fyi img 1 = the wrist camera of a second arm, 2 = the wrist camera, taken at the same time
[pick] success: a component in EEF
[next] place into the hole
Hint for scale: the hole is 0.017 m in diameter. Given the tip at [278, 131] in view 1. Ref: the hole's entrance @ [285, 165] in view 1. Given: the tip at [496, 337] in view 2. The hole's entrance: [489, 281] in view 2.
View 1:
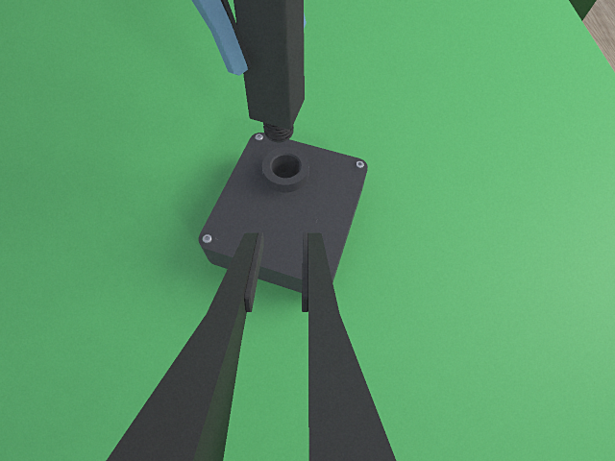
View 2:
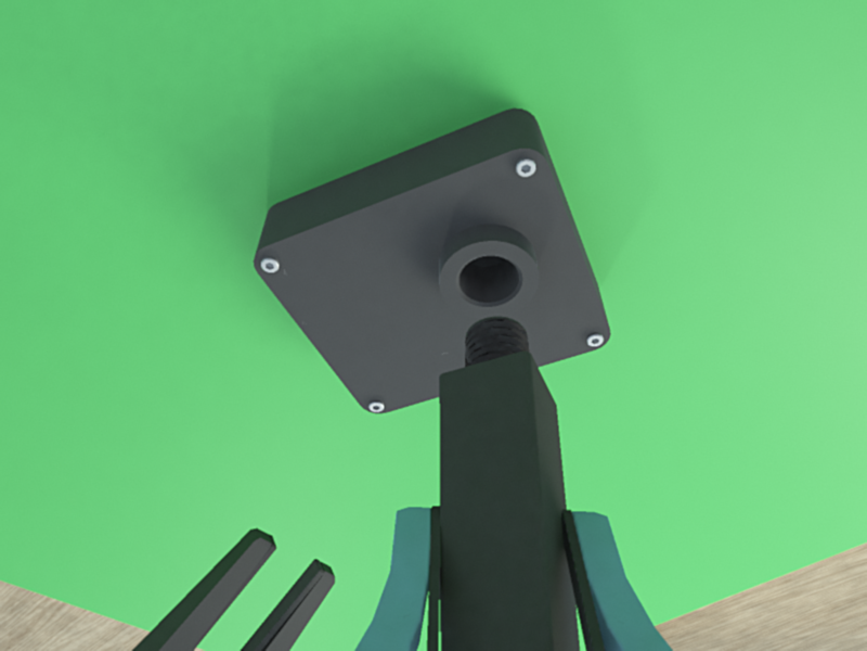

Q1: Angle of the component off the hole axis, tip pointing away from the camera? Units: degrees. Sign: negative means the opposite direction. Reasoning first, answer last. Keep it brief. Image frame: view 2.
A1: If it were straight, the component would be seen about 44° from end-on
It's seen about 46° from end-on
Its tail end leans 46 - 44 = 2° away from the camera, so its tip points towards the camera
Answer: -2
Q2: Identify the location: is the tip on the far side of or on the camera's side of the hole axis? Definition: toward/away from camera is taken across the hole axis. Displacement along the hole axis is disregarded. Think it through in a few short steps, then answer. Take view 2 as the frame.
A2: View 2: tip at [496, 337], hole at [489, 281]
View 1: tip at [278, 131], hole at [285, 165]
Let g be the gap along the axis, d the offset away from view 2's camera, and s the offset to the right in view 2
s ≈ 0.4 mm
In view 2 it looks 13.9 mm out along the axis: 0.63 g + 0.77 d = 13.9
In view 1 it looks 18.0 mm out along the axis: 0.61 g - 0.5 d + 0.62 s = 18.0
Solving: g = 26.3 mm, d = -3.4 mm
Answer: Camera's side
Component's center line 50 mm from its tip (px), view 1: [273, 51]
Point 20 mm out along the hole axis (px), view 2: [493, 330]
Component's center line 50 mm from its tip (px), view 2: [505, 516]
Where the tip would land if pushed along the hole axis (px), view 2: [489, 271]
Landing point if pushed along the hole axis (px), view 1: [281, 162]
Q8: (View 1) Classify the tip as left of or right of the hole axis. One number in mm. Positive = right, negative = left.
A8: -2.5
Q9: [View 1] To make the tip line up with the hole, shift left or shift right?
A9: Right
